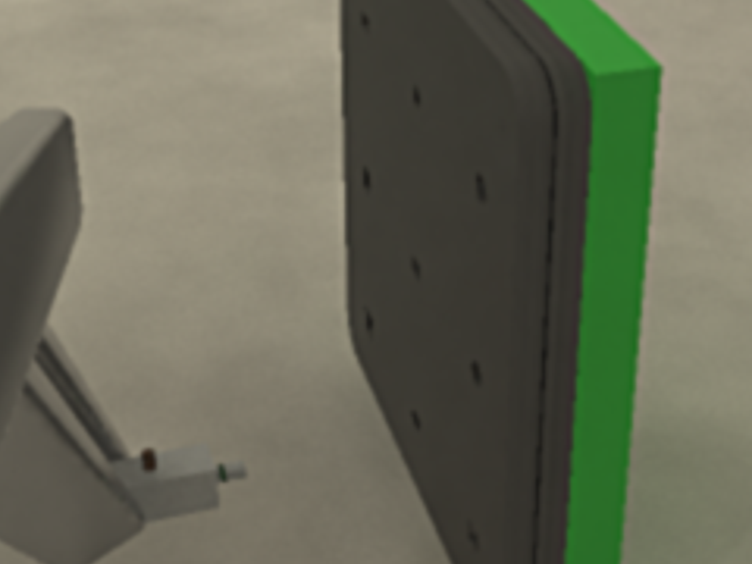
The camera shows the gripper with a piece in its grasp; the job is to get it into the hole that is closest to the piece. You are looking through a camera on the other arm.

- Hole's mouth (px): (416, 420)
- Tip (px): (244, 468)
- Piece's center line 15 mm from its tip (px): (144, 488)
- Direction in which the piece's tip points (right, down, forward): [0.95, -0.14, 0.26]

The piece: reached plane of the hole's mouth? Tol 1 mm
No
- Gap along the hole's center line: 0.027 m
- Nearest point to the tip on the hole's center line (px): (243, 452)
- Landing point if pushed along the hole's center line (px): (416, 436)
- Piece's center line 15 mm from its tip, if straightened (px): (144, 487)

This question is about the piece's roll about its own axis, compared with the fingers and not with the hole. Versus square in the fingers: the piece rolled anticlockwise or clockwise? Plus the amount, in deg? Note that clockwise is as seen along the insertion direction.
Unclear from this view: somewhere between 40.0° clockwise and 21.0° anticlockwise. A closer look or another angle would help.

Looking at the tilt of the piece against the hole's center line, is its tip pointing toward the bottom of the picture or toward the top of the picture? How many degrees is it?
Up, 0.5°

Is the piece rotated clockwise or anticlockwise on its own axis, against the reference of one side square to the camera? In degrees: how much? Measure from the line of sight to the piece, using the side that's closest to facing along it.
Hard to tell from this view: somewhere between 58.0° clockwise and 3.0° anticlockwise. I'd look again from closer, or from another side.

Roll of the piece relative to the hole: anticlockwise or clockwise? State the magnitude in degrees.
Can't tell exactly from this view: somewhere between 18.0° clockwise and 43.0° anticlockwise. I'd look again from closer, or from another side.

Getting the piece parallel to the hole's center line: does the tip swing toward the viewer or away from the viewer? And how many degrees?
Unclear from this view: probably between 9.0° toward and 22.0° away. A closer look or another angle would help.

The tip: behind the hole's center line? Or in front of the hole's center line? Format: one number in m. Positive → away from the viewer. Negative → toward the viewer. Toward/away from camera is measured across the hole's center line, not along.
0.002
